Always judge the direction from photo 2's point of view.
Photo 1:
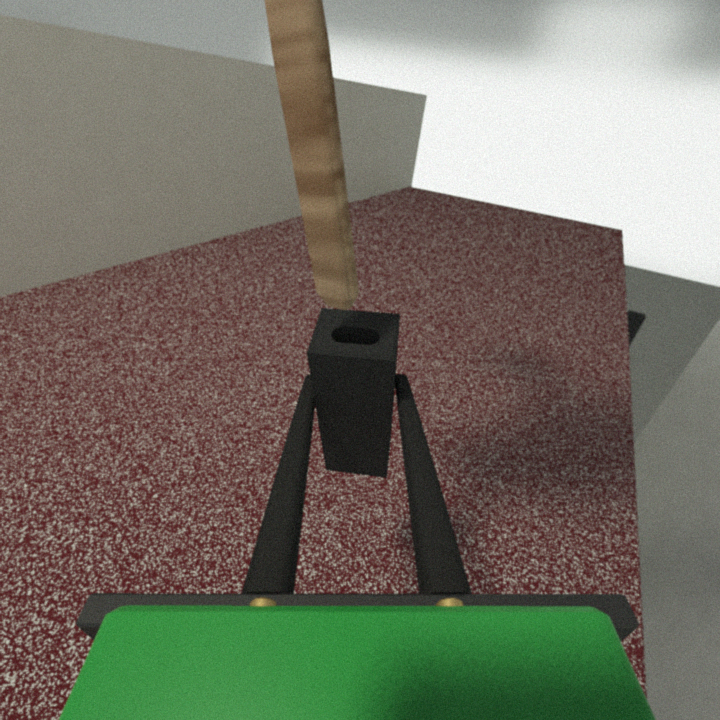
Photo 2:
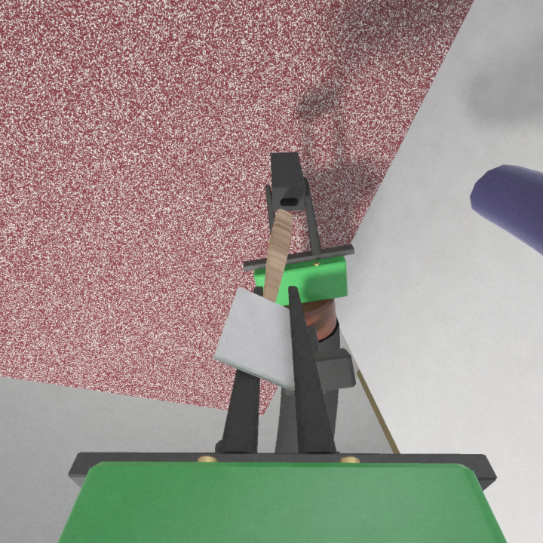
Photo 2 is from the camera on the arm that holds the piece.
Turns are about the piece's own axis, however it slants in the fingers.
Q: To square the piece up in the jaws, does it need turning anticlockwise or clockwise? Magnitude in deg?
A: anticlockwise, 27°

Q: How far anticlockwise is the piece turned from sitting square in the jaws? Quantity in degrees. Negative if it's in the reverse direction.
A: -27
